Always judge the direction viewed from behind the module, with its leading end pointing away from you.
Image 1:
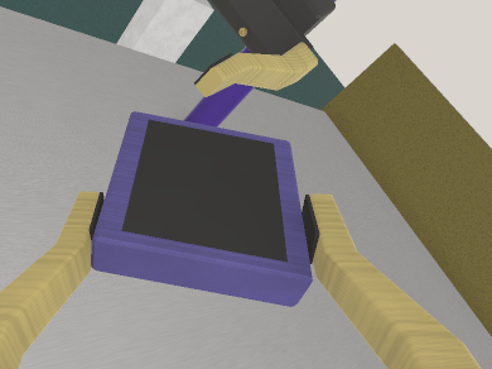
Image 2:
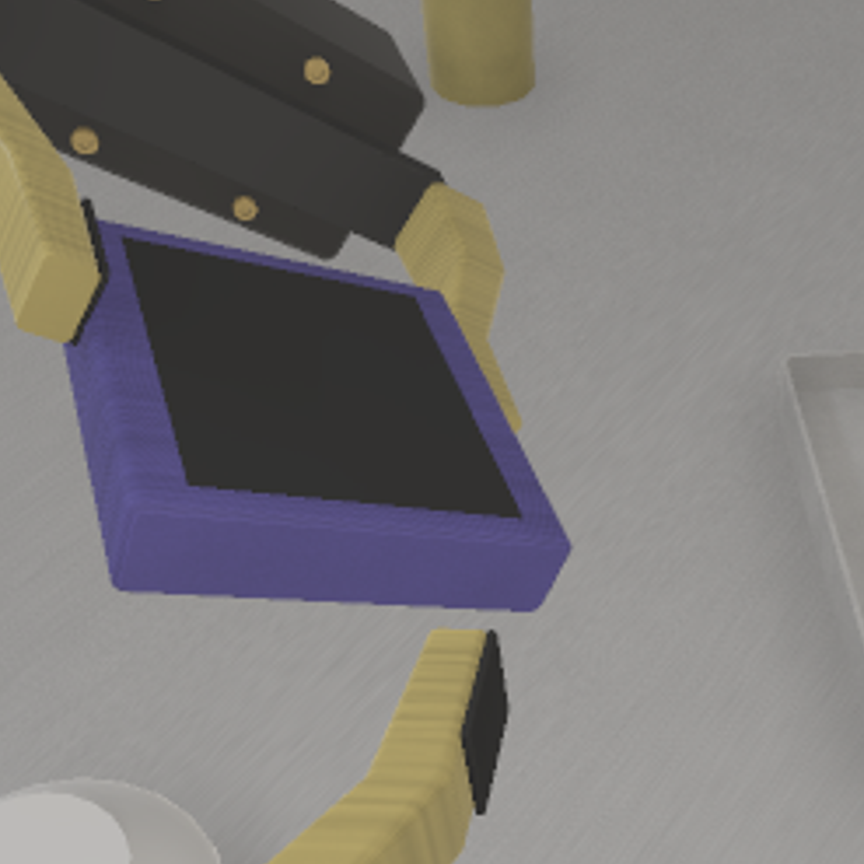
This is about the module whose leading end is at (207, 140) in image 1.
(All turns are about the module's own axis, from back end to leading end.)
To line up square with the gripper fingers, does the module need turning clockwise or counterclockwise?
Counterclockwise
